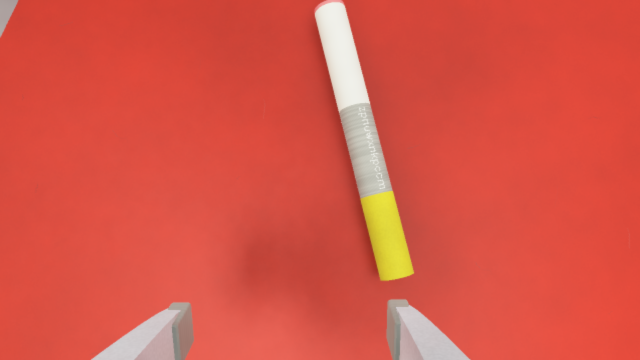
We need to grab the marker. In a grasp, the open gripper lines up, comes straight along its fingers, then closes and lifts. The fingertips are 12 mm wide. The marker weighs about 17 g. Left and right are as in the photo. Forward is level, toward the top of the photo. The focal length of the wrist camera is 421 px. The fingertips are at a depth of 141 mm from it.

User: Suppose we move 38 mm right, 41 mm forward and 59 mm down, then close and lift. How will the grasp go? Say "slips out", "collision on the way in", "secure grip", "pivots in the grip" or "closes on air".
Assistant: secure grip

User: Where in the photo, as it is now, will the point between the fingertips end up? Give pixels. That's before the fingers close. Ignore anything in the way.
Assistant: (376, 209)

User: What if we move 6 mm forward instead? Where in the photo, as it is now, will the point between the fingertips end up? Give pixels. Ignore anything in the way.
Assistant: (290, 300)

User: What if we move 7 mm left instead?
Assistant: (268, 320)

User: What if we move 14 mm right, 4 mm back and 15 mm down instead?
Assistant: (329, 322)

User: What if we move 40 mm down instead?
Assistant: (296, 302)
